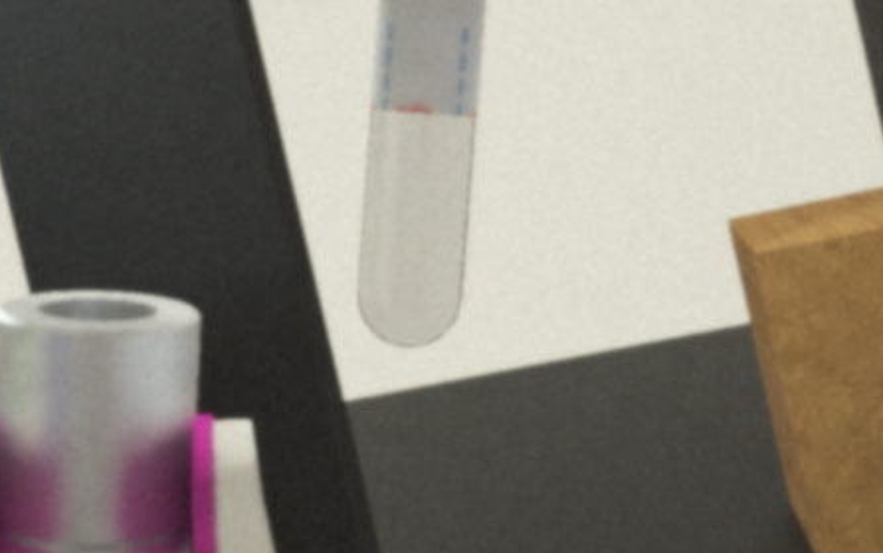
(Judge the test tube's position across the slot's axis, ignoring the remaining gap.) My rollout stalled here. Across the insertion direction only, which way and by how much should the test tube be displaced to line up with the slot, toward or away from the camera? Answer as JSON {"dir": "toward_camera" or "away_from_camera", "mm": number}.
{"dir": "away_from_camera", "mm": 12.0}
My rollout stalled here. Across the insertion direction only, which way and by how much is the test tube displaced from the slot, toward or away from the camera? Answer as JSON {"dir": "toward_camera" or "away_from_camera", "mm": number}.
{"dir": "toward_camera", "mm": 12.0}
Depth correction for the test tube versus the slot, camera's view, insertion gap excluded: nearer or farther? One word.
farther
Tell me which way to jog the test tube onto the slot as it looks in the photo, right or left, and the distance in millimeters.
Left, 29.2 millimeters
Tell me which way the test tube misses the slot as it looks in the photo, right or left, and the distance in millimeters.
Right, 29.2 millimeters
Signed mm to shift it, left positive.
29.2 mm
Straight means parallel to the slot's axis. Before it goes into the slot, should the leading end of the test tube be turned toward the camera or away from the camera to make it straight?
away
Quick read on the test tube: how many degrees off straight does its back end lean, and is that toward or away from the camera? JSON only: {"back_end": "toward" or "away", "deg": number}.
{"back_end": "away", "deg": 2.9}
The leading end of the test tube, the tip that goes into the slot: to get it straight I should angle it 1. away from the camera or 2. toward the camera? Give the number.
1
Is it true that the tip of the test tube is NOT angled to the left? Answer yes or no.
no
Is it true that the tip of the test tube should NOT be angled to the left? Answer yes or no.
yes
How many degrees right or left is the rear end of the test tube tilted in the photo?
1.6° right.
